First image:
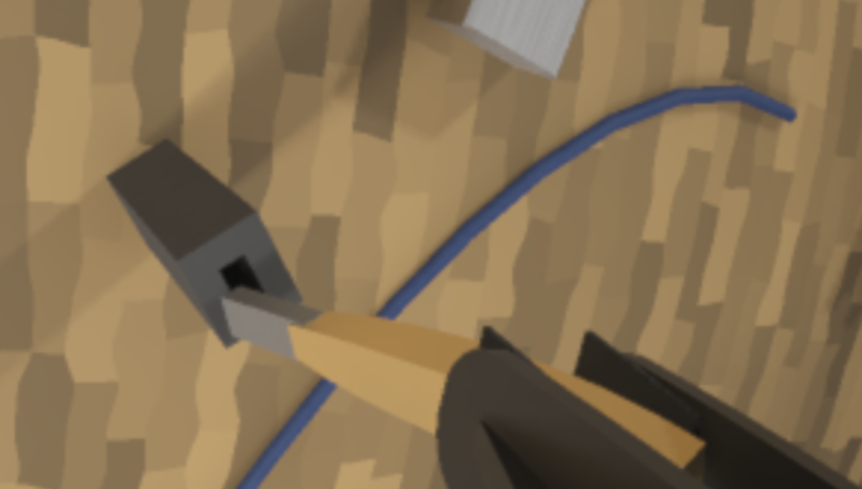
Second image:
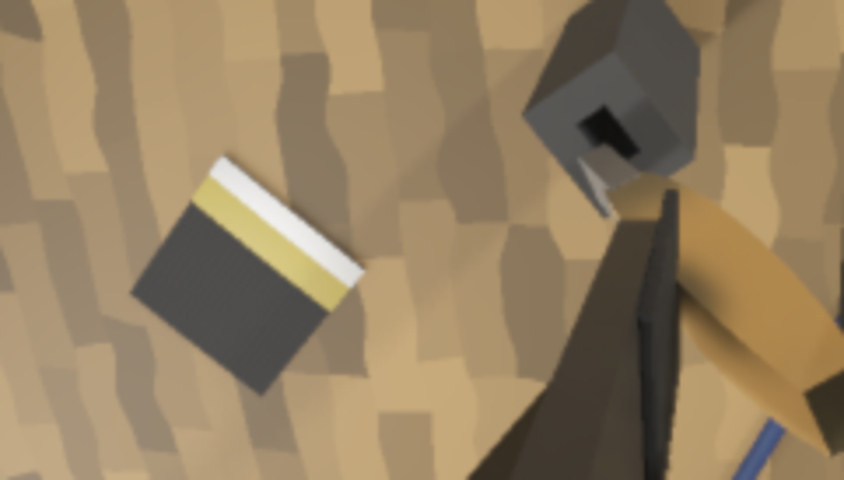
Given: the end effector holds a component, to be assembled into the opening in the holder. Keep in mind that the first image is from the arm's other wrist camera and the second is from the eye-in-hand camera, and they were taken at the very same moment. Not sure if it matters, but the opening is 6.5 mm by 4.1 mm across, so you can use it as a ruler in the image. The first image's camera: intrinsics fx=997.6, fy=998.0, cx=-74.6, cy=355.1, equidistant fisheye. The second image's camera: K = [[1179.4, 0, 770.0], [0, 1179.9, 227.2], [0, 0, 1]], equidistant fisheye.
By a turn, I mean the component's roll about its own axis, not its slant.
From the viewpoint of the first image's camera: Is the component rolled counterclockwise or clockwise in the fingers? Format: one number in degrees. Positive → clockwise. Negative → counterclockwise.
-24
